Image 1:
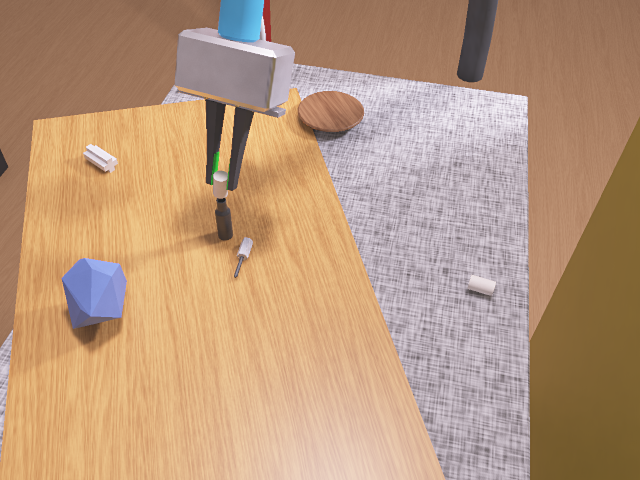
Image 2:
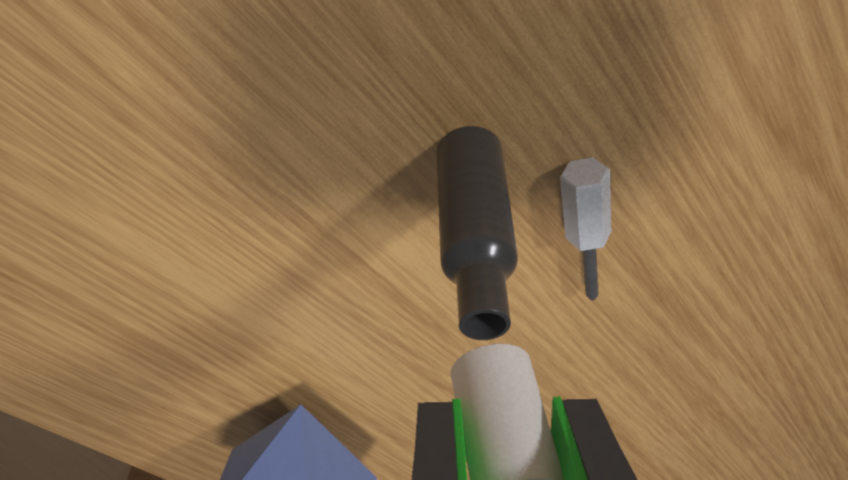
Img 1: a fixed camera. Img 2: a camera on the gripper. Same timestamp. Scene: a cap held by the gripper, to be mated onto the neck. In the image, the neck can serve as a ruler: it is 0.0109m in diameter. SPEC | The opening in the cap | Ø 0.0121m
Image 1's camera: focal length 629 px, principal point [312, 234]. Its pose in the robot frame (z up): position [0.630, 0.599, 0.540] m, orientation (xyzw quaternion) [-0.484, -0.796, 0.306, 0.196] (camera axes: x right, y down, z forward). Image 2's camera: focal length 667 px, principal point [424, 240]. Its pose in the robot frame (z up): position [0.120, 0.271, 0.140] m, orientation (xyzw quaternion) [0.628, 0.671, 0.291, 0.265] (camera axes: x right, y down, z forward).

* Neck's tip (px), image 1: [221, 199]
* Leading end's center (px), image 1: [220, 193]
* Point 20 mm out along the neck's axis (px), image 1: [219, 186]
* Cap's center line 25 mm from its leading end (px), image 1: [220, 177]
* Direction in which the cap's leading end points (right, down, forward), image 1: [-0.13, 0.64, 0.76]
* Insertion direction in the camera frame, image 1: [-0.02, 0.68, 0.74]
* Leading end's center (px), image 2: [490, 366]
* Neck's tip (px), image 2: [484, 325]
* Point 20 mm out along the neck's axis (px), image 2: [492, 412]
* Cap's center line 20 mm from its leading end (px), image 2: [512, 462]
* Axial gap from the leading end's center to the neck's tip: 10 mm
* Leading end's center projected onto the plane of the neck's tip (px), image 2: [486, 325]
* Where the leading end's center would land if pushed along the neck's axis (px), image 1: [221, 199]
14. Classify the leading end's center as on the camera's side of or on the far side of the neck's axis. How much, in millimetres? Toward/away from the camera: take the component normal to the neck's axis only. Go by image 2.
0 mm
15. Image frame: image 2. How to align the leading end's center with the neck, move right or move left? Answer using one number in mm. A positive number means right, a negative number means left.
0
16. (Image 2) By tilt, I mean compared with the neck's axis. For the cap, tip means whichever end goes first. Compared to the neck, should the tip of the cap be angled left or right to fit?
Right.
